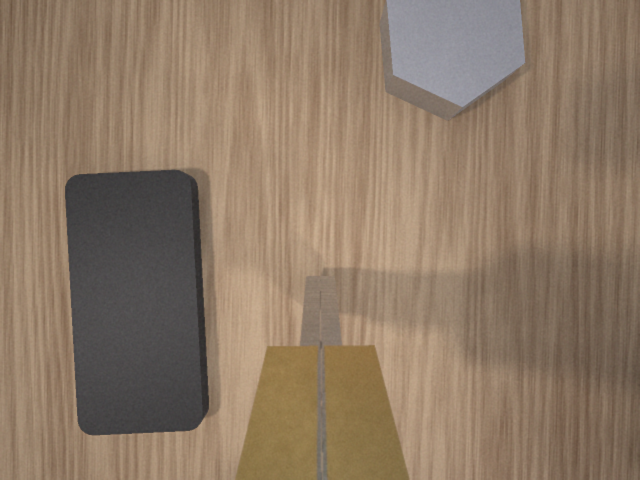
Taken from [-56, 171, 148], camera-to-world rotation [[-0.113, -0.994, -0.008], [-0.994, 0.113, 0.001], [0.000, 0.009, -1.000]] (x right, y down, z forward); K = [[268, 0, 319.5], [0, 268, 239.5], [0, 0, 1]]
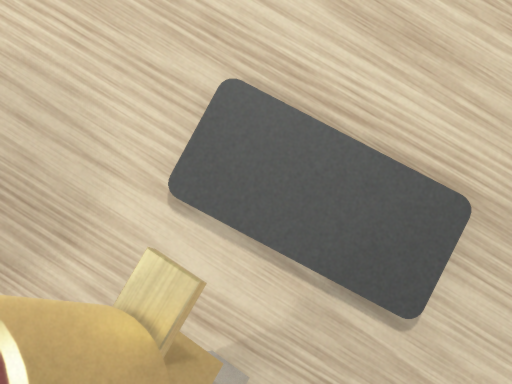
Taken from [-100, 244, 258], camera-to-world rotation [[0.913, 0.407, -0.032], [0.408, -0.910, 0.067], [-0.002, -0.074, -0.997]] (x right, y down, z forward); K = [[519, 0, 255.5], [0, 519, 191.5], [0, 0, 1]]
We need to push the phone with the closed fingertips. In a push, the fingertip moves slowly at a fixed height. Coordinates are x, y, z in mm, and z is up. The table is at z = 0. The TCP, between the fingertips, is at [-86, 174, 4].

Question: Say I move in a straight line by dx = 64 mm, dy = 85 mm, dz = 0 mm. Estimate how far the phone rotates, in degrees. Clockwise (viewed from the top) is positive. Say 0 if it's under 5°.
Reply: -22

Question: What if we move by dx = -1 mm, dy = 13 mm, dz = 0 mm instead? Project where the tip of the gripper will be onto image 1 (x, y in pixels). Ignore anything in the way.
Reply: [297, 296]

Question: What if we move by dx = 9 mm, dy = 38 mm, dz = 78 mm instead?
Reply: [162, 337]
